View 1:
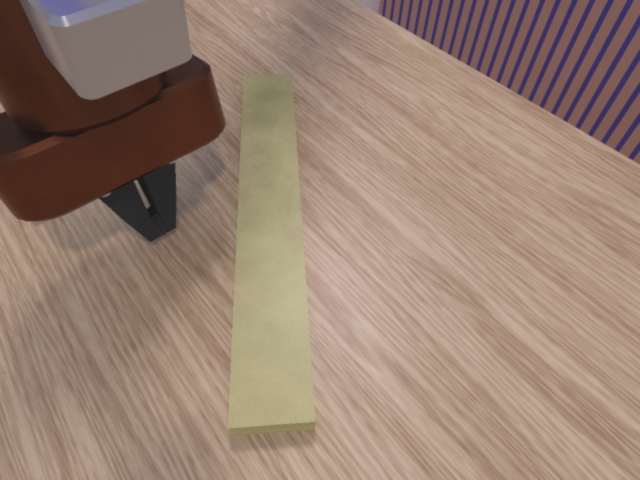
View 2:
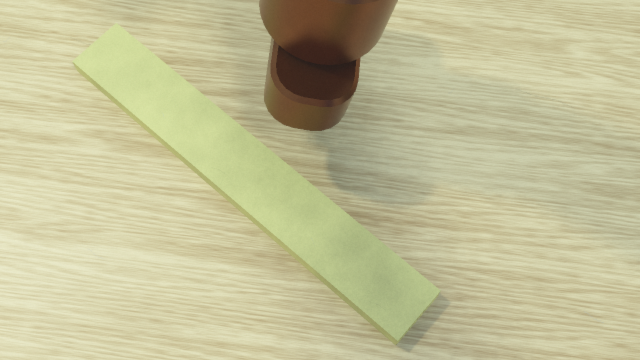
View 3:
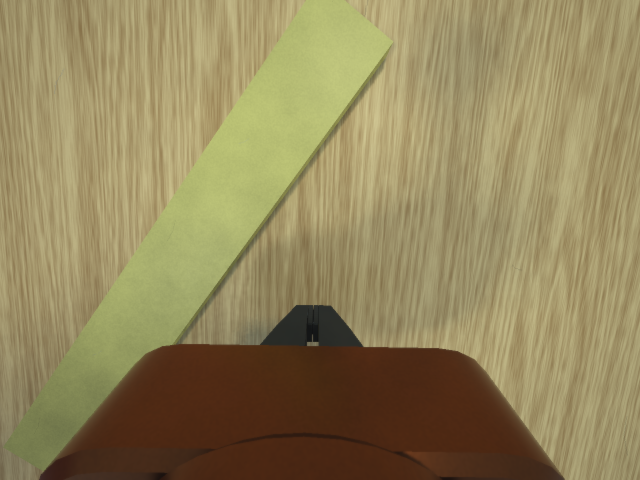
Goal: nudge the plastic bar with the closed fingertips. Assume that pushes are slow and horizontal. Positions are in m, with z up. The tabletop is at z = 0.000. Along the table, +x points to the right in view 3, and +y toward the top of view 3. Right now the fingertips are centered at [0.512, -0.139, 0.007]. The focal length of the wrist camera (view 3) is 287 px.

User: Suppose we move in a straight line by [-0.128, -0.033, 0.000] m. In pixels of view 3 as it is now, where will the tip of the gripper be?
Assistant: [49, 377]

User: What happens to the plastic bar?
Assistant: It slides, and turns clockwise by about 15° (seen from above).
